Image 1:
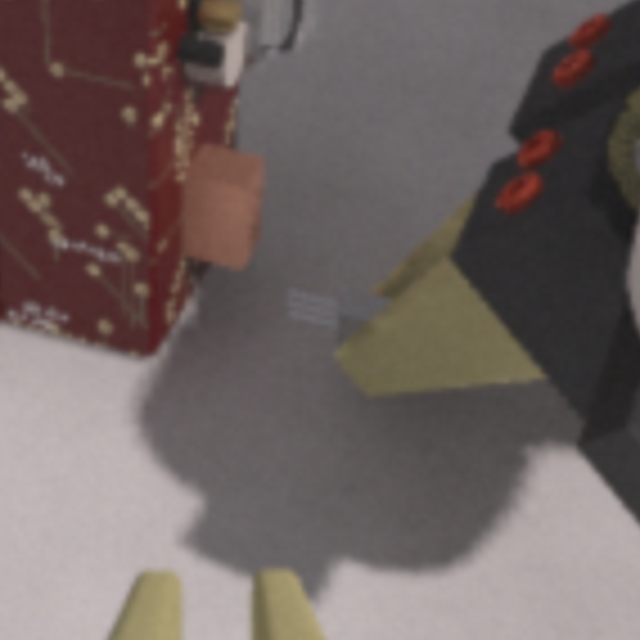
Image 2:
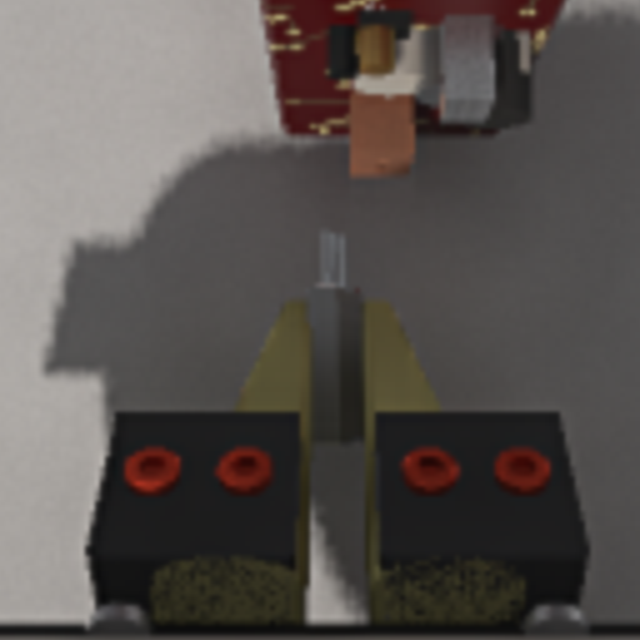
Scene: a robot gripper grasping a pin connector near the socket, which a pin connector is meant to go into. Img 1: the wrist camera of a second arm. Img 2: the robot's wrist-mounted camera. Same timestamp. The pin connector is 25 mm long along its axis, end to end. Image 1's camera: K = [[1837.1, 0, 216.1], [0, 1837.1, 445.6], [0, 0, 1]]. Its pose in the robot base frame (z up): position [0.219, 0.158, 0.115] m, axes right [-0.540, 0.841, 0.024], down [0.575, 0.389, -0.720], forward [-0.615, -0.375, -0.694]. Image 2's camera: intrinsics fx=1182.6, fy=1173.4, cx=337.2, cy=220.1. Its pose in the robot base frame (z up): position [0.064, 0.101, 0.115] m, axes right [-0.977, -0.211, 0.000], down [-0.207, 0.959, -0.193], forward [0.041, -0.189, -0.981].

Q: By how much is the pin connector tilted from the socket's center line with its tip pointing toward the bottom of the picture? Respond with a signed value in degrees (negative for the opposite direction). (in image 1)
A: 0
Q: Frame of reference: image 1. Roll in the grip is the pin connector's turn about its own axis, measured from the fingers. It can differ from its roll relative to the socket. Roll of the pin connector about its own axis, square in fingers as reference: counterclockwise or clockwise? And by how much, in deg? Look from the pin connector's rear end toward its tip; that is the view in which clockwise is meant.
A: Unclear from this view: probably between 14 deg counterclockwise and 44 deg counterclockwise. I'd look again from closer, or from another side.
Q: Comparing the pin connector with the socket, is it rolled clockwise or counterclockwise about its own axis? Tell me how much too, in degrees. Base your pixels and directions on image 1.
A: Can't tell exactly from this view: somewhere between 1 deg counterclockwise and 31 deg counterclockwise. I'd look again from closer, or from another side.
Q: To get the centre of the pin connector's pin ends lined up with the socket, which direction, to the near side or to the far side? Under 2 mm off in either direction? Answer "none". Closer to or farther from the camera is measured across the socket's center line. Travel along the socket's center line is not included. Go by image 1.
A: none
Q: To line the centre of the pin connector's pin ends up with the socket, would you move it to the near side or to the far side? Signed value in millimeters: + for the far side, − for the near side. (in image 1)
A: -0.7
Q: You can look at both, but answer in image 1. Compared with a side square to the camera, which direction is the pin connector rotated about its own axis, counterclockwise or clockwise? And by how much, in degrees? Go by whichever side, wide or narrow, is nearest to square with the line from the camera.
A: Can't tell exactly from this view: somewhere between 54 deg clockwise and 11 deg clockwise. I'd look again from closer, or from another side.
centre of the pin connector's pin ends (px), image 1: [287, 303]
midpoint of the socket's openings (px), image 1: [252, 214]
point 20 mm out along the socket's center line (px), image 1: [415, 253]
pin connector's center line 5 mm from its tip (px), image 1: [327, 314]
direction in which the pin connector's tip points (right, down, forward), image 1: [-0.95, -0.26, 0.19]
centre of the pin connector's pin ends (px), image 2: [334, 233]
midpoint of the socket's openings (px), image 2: [380, 165]
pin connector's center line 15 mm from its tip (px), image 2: [338, 359]
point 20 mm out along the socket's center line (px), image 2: [382, 340]
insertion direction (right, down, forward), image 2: [0.00, -0.98, 0.19]
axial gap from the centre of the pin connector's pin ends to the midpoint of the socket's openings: 6.6 mm
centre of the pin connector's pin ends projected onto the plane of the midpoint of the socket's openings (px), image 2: [334, 180]
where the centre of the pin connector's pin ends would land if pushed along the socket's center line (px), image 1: [235, 290]
